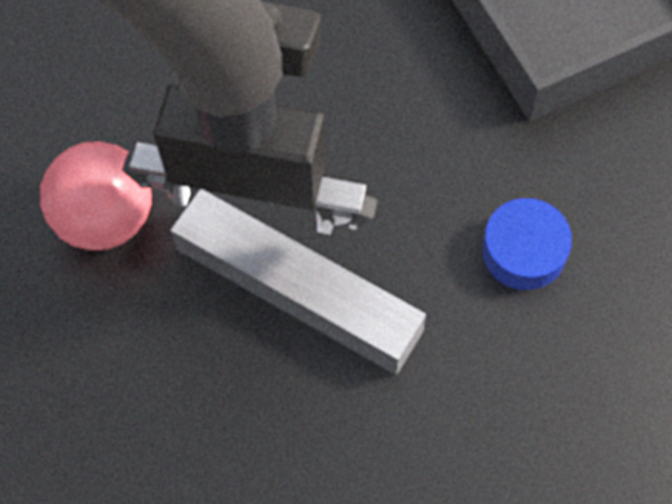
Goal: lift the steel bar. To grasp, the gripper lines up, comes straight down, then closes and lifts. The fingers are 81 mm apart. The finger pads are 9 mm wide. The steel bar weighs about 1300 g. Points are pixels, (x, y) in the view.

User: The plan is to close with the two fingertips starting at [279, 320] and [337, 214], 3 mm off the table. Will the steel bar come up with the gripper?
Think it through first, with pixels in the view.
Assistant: Way in: clear.
The fingers overlap it by 27 mm from their tips.
Width at the pads: 33 mm
Once gripped, the pads press on it head-on.
Weight: about 1300 g
Center of mass: [297, 280], 1 mm horizontally from the middle of where it's gripped
The pads can hold that.
Answer: Yes
